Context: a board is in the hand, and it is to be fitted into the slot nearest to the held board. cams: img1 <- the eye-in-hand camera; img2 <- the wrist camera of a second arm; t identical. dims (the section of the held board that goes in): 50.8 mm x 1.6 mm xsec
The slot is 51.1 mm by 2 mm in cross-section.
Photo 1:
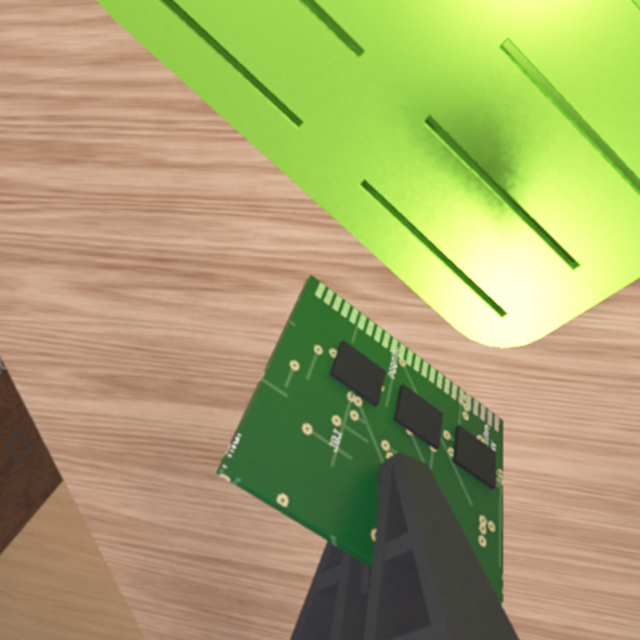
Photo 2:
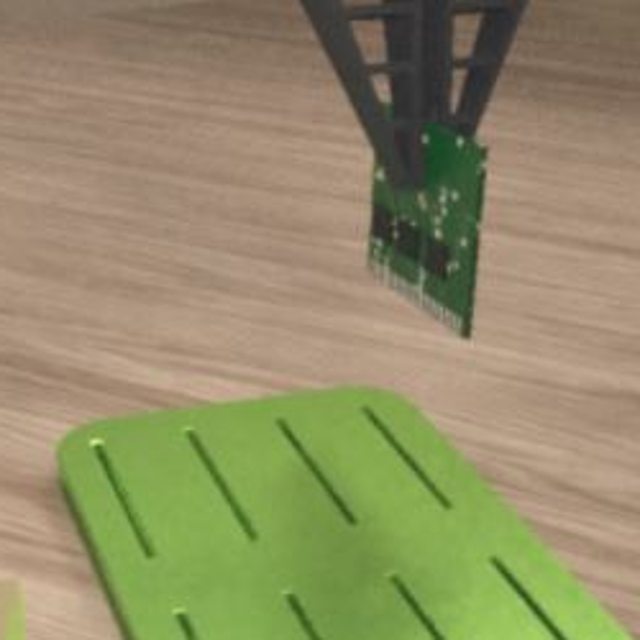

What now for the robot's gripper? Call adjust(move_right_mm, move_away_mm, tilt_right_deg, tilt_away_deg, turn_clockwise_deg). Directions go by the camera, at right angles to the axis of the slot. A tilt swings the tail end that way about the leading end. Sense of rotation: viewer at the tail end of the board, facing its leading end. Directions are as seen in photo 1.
adjust(-1.0, -0.6, -4, -4, 0)
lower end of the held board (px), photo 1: (410, 353)
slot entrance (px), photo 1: (435, 251)
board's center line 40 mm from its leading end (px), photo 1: (371, 562)
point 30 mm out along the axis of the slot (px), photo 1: (414, 323)
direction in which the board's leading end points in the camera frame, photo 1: [0.17, -0.55, 0.82]
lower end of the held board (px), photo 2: (415, 303)
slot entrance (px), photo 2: (403, 453)
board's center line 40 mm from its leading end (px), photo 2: (428, 123)
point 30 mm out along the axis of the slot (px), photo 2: (414, 339)
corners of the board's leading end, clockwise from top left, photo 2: (367, 272), (374, 271), (469, 338), (462, 339)
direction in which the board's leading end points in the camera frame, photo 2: [-0.01, 0.90, 0.43]
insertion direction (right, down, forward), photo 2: [-0.02, 0.85, 0.52]
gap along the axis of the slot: 38.4 mm
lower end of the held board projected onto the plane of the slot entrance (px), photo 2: (401, 450)
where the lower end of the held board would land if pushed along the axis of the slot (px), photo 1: (439, 254)

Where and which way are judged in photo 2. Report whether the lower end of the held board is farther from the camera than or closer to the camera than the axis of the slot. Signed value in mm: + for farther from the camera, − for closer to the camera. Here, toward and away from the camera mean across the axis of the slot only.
1.1

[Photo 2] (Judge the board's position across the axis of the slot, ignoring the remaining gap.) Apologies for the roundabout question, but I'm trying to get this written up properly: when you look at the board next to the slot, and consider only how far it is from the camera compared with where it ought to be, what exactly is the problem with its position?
It's too far from the camera
